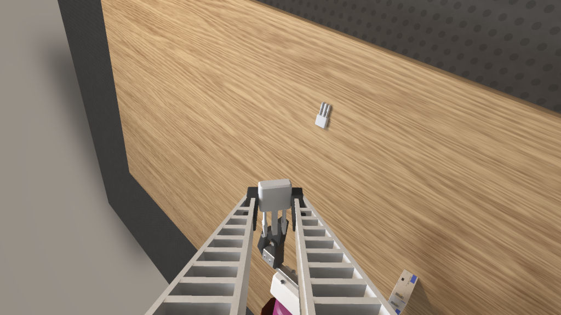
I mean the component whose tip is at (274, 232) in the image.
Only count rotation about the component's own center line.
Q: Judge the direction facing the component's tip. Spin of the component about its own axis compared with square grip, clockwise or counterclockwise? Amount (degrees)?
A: clockwise, 11°
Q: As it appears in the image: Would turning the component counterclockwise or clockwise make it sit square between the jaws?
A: clockwise
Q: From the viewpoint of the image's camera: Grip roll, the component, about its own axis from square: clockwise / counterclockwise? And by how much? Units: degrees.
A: counterclockwise, 11°
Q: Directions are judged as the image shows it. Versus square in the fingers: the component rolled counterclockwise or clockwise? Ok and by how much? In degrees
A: counterclockwise, 11°
